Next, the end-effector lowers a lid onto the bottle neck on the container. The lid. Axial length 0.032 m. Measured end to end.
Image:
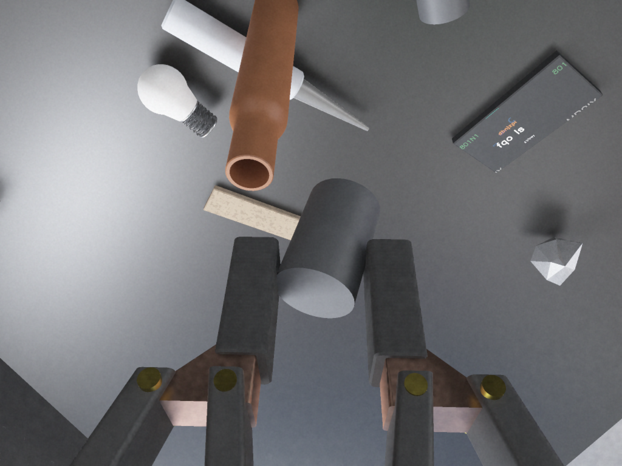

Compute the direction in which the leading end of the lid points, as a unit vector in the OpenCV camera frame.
[0.28, -0.73, 0.62]

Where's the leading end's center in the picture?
(344, 204)

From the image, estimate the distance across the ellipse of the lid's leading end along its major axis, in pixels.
72 px

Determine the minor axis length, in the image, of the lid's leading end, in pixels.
49 px

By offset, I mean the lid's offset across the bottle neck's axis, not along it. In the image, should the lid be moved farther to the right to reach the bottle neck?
No

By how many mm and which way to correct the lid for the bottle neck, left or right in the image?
28.5 mm left

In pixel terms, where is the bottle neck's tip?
(249, 174)

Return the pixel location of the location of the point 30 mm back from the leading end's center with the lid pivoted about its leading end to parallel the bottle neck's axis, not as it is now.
(346, 291)

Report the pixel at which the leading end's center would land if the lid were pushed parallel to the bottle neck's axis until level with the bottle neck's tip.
(344, 180)

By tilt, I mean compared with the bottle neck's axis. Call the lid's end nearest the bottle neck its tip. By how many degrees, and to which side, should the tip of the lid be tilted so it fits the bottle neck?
14.9° to the left

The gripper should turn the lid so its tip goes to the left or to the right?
So the tip goes to the left.

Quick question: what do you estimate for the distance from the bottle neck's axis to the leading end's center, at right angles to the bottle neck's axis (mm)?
28.5 mm

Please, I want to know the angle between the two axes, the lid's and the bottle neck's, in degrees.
15.0°
